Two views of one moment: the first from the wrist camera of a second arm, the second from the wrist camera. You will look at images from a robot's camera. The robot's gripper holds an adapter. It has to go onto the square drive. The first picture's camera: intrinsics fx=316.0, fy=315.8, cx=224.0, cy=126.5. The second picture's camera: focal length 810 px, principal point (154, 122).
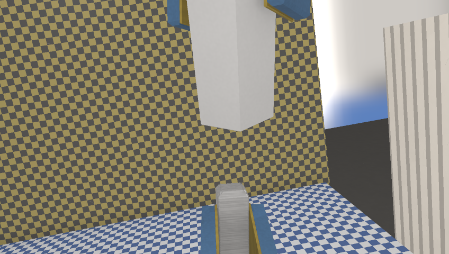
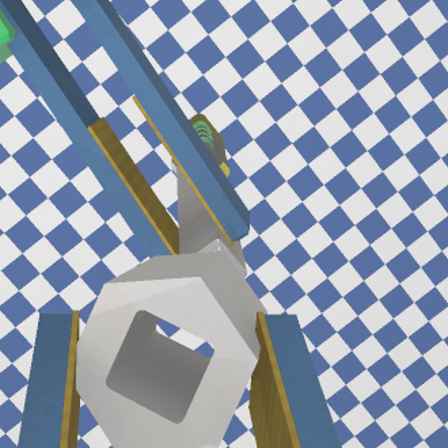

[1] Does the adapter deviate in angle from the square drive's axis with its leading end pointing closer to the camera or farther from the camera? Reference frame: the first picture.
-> Farther
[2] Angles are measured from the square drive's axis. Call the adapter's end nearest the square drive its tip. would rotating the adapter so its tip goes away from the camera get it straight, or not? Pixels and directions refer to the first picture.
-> no
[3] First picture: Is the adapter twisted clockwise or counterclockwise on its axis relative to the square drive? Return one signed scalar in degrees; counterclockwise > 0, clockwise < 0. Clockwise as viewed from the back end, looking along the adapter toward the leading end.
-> 29
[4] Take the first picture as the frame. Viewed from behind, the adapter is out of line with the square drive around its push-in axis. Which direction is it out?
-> Counterclockwise
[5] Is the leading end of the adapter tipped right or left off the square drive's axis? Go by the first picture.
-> Right
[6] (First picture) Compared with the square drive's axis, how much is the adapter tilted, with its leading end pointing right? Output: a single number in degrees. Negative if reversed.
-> 2
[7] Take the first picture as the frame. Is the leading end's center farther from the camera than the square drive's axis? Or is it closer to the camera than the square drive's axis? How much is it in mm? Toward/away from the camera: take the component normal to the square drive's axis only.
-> Closer, 6.2 mm
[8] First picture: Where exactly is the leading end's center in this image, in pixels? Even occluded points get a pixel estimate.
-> (234, 111)
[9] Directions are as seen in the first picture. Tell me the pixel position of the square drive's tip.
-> (231, 186)
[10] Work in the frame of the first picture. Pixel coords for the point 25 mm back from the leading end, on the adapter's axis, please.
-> (230, 20)
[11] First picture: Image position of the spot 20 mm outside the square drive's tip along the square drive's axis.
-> (230, 124)
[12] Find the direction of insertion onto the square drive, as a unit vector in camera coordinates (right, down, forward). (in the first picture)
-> [0.02, 0.98, 0.19]
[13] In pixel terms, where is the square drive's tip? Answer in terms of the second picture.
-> (214, 274)
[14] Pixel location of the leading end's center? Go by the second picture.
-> (195, 315)
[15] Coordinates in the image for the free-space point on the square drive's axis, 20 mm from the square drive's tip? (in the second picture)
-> (221, 327)
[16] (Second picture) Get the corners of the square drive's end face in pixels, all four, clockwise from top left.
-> (184, 270), (218, 246), (243, 277), (210, 300)
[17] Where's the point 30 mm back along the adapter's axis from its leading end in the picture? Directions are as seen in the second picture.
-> (165, 357)
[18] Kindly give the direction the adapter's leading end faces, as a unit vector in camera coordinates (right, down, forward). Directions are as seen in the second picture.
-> [0.17, 0.07, 0.98]
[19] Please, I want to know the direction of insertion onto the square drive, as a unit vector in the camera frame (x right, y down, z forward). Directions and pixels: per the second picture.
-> [0.02, -0.25, 0.97]
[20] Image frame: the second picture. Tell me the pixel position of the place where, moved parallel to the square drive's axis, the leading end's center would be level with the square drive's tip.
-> (191, 250)
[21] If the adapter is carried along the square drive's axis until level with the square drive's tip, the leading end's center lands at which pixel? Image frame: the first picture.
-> (236, 194)
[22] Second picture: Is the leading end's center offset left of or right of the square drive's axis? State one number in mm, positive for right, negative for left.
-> -3.9
